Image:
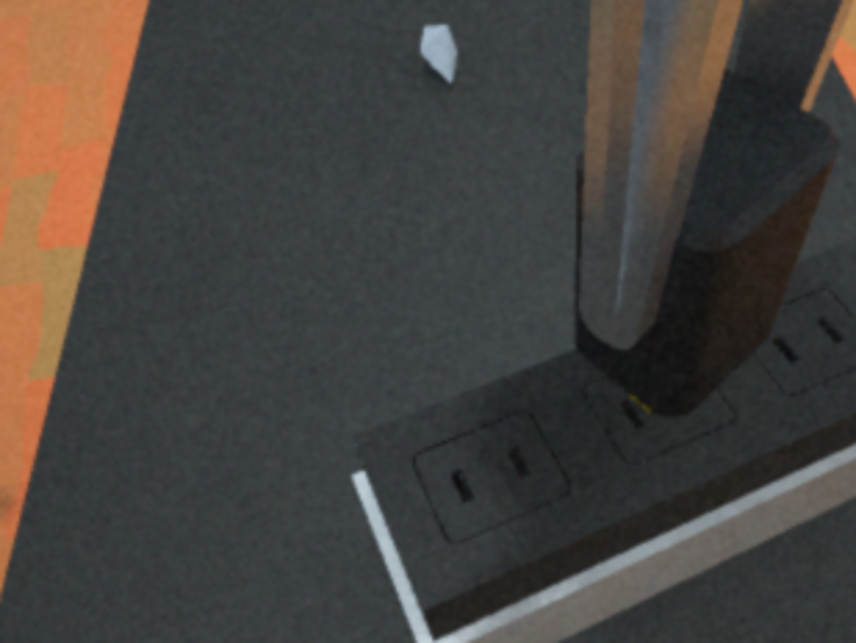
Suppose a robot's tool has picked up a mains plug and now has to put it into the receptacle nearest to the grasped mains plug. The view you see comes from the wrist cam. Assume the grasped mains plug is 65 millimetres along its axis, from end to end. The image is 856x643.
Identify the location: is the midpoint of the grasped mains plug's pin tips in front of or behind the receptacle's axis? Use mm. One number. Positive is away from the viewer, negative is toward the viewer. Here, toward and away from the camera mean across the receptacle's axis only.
0.2

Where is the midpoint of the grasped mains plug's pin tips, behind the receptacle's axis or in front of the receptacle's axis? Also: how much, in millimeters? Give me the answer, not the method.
Behind, 0.2 mm

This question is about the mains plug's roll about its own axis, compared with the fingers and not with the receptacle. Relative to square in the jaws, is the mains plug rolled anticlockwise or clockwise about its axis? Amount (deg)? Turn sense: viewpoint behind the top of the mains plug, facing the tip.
Clockwise, 7°

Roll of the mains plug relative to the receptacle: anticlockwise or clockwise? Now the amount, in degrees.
Anticlockwise, 19°

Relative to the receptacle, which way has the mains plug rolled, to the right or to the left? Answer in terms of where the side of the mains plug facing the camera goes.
Right

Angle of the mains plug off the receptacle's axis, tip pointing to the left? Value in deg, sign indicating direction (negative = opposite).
-2

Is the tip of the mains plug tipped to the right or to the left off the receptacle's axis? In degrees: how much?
Right, 2°

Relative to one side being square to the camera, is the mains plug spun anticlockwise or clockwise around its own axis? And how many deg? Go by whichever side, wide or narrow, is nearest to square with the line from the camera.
Clockwise, 31°

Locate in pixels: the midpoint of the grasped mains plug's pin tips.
(662, 384)

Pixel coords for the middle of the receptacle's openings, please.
(658, 403)

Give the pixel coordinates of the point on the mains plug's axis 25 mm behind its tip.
(676, 312)

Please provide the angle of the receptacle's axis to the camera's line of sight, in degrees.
33°

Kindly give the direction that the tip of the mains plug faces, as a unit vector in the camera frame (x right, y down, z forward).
[0.05, 0.53, 0.85]

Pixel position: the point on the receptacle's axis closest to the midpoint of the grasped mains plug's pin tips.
(663, 385)

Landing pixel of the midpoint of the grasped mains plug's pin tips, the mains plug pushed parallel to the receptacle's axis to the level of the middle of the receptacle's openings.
(657, 402)
